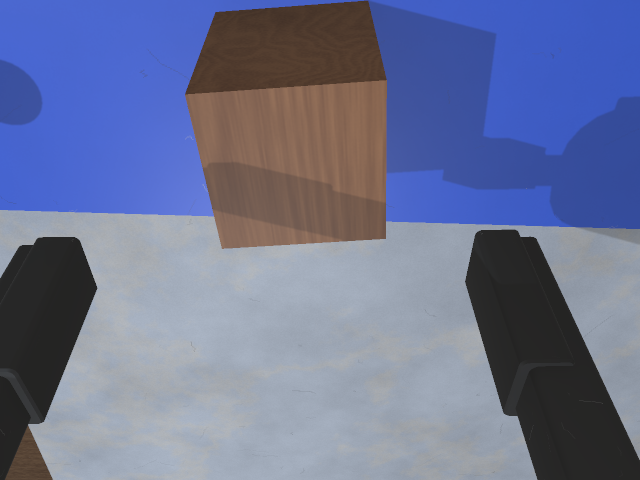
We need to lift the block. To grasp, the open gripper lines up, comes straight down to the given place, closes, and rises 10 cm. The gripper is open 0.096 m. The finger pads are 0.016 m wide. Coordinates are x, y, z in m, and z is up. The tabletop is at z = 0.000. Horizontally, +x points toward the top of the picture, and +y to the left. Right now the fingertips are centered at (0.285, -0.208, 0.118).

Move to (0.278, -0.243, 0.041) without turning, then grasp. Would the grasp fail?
Yes

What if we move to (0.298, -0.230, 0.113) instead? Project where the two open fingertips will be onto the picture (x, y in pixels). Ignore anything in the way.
(170, 214) and (561, 208)

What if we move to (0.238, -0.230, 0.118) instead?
(202, 376) and (515, 371)

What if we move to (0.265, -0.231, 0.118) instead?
(192, 318) and (541, 312)

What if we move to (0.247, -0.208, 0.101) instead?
(136, 316) and (438, 311)
